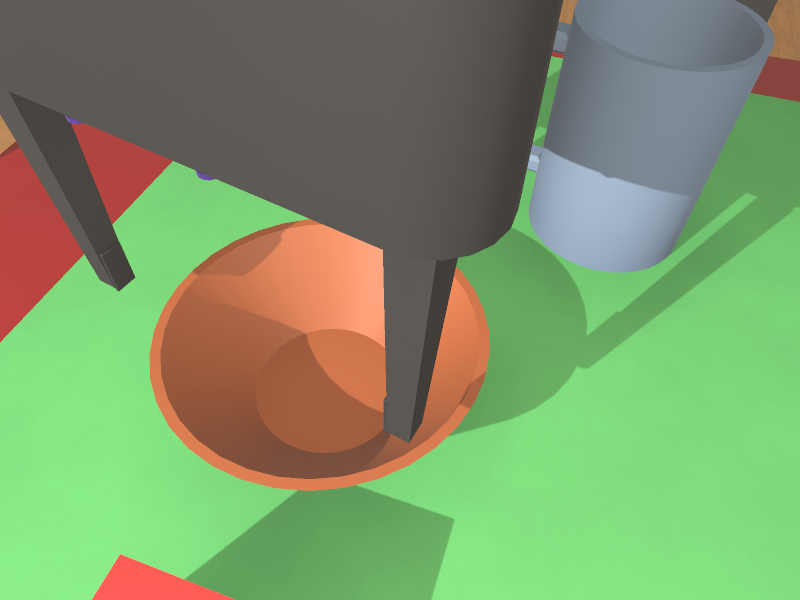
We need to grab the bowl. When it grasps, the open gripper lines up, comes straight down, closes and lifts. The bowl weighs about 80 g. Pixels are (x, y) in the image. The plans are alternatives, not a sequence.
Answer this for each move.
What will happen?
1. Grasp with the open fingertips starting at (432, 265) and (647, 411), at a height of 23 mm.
The fingers miss it, and close on air.
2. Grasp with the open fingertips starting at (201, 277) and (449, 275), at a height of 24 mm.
It slips out as the fingers close.
